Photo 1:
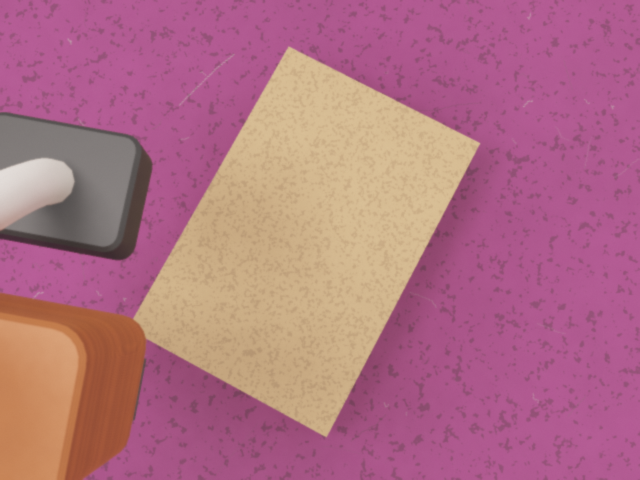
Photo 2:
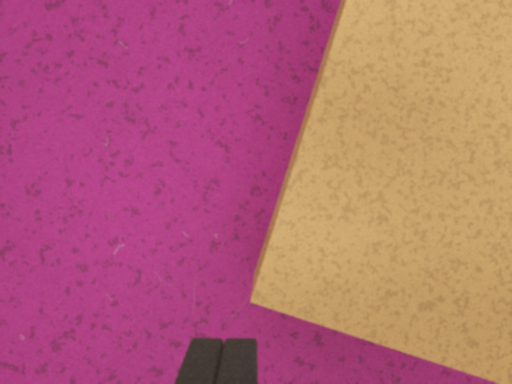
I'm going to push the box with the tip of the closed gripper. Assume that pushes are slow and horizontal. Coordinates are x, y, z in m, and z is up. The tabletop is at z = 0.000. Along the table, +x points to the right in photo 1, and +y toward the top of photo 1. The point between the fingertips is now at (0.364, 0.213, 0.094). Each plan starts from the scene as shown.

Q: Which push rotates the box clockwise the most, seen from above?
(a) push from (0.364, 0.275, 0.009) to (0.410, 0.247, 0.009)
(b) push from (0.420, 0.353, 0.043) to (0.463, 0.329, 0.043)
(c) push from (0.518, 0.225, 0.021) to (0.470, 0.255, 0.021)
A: (b)

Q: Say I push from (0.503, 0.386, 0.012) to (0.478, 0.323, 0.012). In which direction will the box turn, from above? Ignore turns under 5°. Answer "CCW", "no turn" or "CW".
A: no turn

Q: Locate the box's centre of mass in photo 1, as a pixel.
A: (308, 244)

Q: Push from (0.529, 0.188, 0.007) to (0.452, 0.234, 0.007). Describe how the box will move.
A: It slides, and turns clockwise by about 25° (seen from above).

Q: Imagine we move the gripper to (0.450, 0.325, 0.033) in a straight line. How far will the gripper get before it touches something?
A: About 0.090 m

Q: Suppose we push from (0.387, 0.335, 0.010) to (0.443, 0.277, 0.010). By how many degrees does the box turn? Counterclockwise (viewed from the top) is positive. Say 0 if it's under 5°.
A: 0

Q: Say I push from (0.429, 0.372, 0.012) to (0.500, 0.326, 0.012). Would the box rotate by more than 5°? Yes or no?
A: Yes

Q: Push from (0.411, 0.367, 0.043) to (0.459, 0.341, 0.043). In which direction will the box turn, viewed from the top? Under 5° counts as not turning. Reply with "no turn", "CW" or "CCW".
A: CW

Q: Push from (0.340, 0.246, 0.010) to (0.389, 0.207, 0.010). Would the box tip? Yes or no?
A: No

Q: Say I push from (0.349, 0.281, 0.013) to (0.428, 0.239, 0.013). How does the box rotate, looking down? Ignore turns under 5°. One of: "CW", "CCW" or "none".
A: CCW
